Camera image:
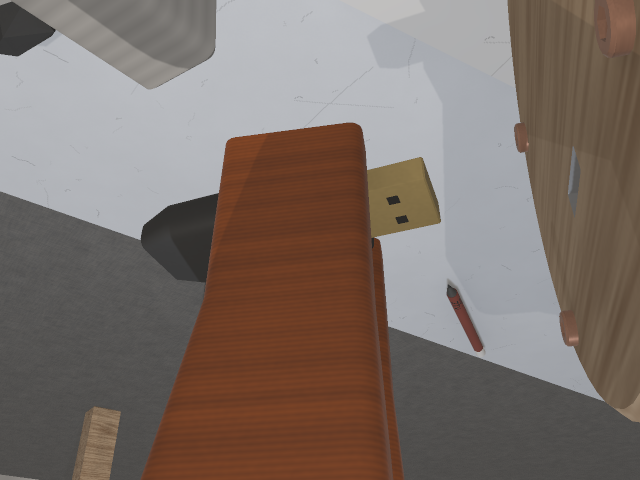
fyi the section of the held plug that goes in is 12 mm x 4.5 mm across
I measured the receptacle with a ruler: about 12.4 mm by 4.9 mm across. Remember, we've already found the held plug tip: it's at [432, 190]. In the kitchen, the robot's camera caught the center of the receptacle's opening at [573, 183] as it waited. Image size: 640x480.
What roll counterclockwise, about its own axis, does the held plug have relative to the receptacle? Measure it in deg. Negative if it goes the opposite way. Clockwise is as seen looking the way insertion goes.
2
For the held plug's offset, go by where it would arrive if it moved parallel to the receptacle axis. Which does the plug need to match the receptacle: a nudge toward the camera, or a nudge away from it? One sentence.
It needs a nudge away from the camera.
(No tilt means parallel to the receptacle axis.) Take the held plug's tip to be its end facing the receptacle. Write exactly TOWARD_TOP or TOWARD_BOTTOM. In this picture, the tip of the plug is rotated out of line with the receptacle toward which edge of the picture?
TOWARD_TOP
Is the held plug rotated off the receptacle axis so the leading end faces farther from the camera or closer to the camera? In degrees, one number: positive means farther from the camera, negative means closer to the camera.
-4
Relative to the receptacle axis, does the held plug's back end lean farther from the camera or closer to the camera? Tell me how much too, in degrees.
4 degrees farther
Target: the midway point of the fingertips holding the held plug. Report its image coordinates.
[313, 207]
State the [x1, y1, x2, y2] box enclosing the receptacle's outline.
[567, 144, 580, 218]
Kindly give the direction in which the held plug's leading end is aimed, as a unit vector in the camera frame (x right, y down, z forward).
[0.93, -0.20, -0.30]
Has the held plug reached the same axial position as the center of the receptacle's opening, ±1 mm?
no
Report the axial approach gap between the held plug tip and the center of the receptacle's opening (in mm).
21.0
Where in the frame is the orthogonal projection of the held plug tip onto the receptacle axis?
[434, 205]
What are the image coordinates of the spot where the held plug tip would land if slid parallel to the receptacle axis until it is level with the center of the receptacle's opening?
[573, 167]
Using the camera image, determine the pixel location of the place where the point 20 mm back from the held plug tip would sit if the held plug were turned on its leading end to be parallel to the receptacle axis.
[309, 211]
